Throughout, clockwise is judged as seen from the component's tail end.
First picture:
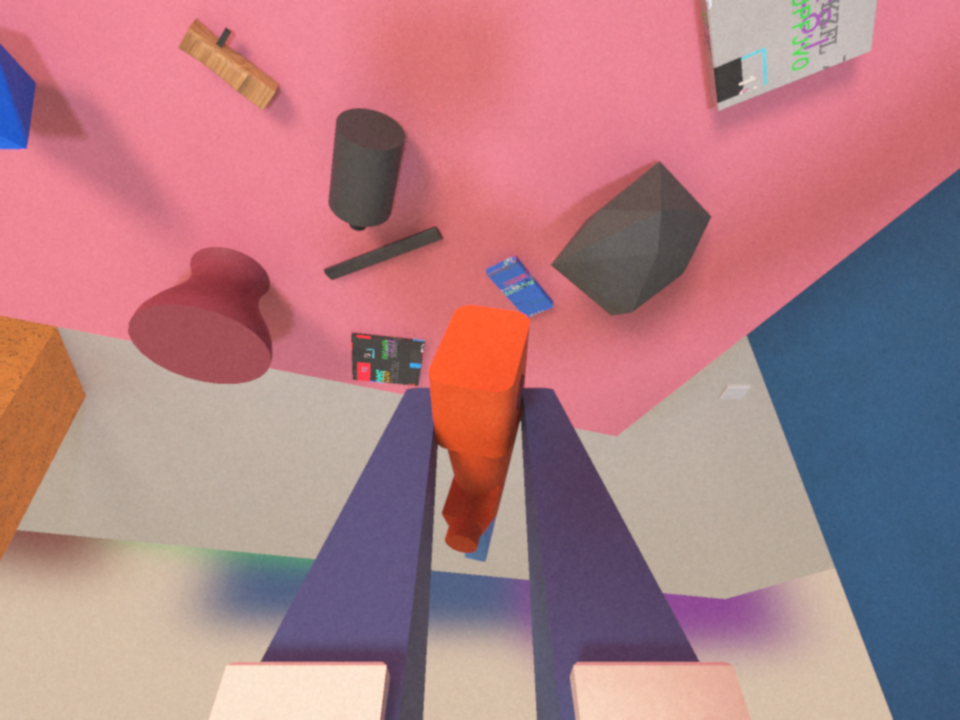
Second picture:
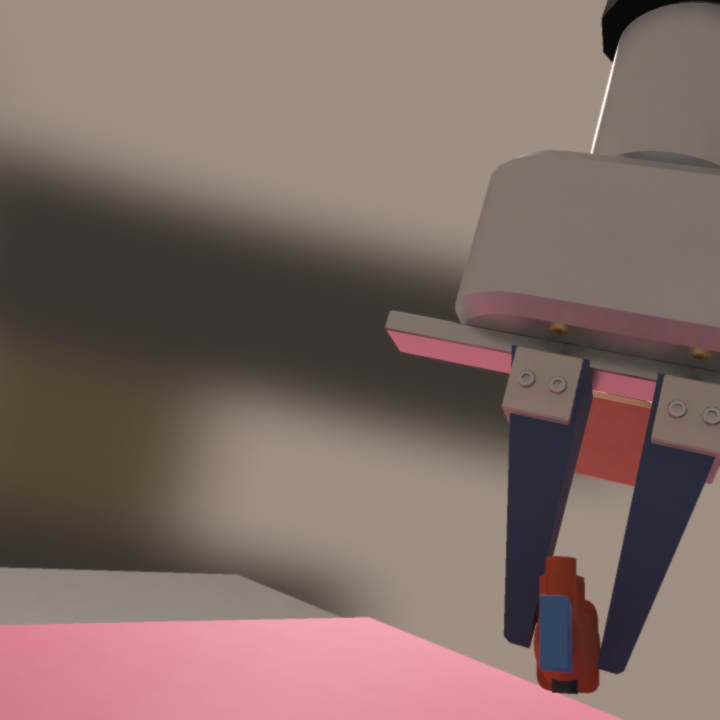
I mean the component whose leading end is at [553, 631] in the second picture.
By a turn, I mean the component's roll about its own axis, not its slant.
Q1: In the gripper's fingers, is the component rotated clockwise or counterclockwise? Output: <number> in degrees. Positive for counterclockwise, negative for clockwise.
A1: -13

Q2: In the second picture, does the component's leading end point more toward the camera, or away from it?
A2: Toward

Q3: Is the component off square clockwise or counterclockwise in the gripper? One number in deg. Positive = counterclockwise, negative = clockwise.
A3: -13
